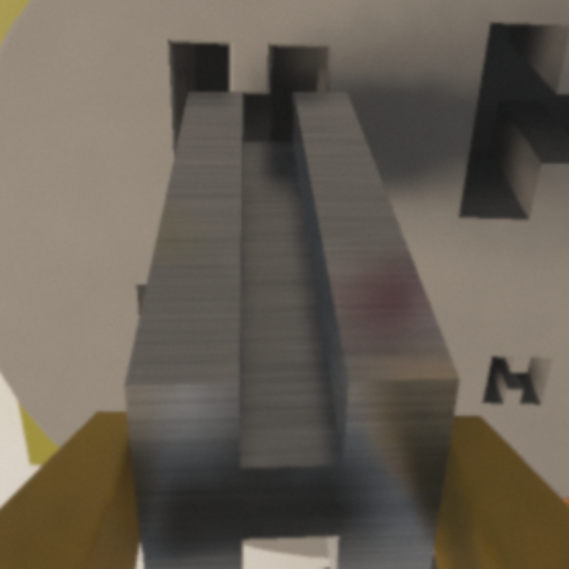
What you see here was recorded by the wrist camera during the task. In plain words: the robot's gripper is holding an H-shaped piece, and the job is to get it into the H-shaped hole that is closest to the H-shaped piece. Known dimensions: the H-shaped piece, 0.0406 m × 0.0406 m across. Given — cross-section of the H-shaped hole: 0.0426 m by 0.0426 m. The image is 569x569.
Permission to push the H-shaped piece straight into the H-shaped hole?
No. Swing the H-shaped piece's rear end 2.9° left and 2.3° away from the camera, pivoting on its tip. Move the H-shaped piece 6.2 mm left and 5.6 mm towards the camera. Then guide it straight in.
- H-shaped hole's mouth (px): [249, 119]
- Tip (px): [267, 165]
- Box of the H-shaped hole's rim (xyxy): [172, 43, 328, 188]
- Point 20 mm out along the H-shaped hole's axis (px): [246, 147]
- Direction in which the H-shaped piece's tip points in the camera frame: [-0.06, -0.46, 0.88]
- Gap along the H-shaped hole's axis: 17.6 mm
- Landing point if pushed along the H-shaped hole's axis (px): [269, 139]
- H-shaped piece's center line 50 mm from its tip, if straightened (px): [261, 264]
